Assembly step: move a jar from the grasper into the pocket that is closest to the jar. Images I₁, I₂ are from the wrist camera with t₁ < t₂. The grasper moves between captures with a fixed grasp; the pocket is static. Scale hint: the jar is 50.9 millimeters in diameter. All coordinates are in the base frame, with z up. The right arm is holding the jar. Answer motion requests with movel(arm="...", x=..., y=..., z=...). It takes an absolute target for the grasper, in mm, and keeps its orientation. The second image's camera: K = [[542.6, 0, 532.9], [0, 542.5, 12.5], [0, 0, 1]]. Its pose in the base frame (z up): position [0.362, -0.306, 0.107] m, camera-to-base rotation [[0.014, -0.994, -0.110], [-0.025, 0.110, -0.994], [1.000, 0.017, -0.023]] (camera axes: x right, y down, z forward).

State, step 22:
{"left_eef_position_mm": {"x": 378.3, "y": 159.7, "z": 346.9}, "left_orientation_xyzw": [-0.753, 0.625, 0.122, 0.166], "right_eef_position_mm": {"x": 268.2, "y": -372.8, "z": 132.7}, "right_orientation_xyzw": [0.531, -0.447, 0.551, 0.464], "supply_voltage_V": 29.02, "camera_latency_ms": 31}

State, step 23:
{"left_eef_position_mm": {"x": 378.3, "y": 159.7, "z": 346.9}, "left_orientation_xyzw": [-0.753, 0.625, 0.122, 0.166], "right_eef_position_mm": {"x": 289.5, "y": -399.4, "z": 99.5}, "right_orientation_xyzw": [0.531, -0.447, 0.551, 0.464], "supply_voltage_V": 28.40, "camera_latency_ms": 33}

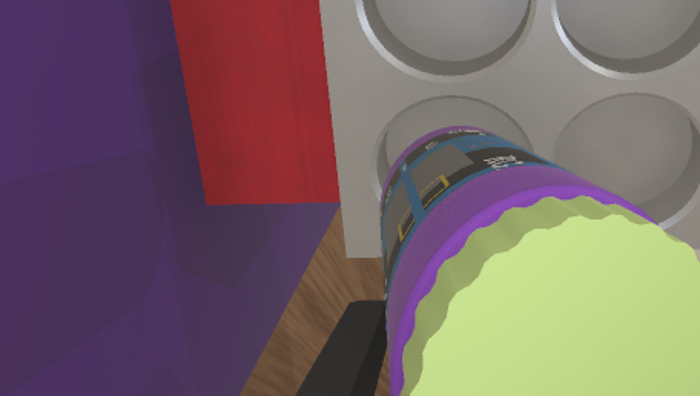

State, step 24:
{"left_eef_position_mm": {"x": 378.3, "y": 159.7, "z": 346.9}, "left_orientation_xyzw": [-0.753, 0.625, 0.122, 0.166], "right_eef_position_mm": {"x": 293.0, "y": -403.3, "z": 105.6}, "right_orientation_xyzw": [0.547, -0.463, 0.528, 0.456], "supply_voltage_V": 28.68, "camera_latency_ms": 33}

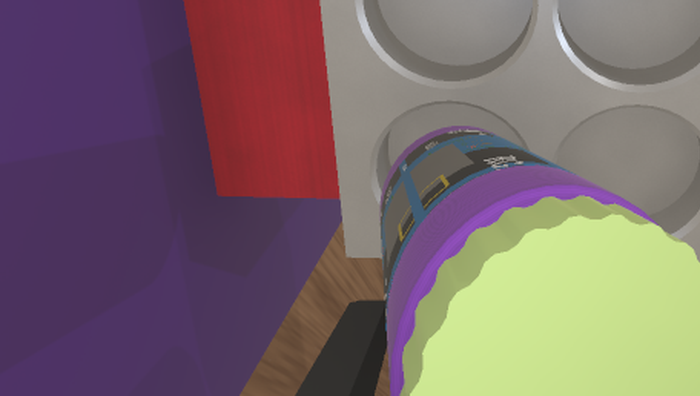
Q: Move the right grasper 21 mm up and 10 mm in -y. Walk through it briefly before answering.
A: Now at {"x": 293.0, "y": -403.3, "z": 105.6}
Move by {"x": 0.0, "y": -10.0, "z": 21.0}
x: 293.0 + 0.0 = 293.0
y: -403.3 - 10.0 = -413.3
z: 105.6 + 21.0 = 126.6
So: movel(arm="right", x=293.0, y=-413.3, z=126.6)
